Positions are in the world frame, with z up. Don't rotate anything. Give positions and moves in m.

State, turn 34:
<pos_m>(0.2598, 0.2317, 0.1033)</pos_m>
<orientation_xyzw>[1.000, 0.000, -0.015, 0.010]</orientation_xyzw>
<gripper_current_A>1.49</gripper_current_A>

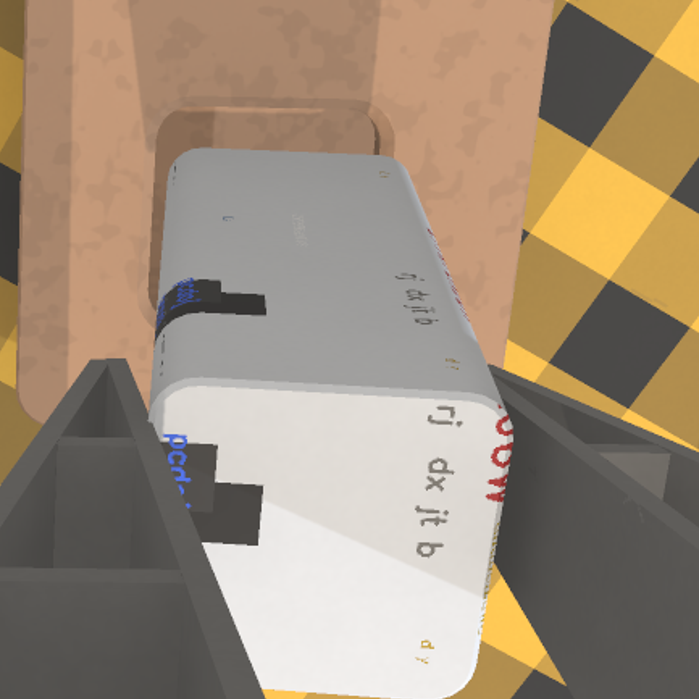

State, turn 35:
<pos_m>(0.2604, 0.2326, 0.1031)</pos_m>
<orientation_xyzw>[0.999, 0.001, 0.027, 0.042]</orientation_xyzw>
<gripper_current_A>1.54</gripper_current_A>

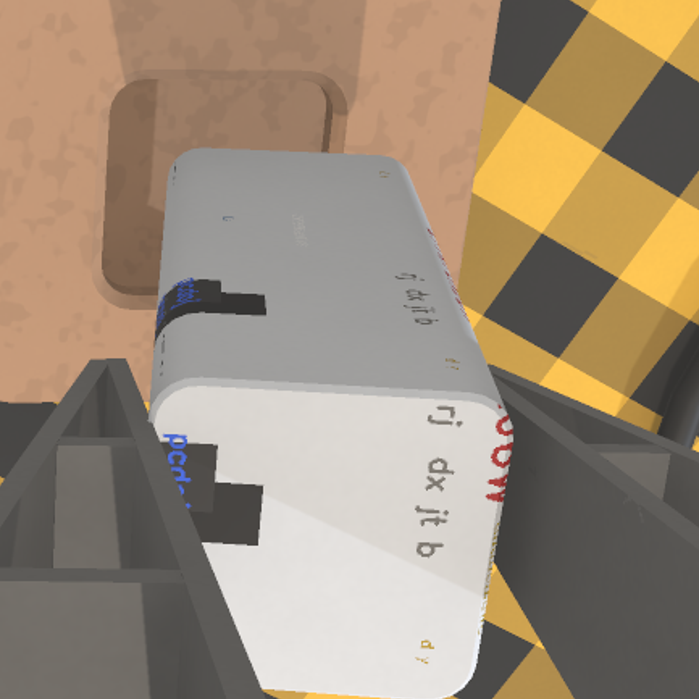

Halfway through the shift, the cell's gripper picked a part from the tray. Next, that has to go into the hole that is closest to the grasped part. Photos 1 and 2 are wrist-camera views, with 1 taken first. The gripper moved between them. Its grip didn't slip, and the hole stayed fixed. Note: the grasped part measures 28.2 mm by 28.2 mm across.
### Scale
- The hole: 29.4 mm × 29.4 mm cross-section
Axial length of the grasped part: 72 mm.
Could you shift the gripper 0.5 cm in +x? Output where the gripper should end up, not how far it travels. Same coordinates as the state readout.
(0.2654, 0.2326, 0.1031)
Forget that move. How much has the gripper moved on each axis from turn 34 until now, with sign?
(0.0006, 0.0009, -0.0002)
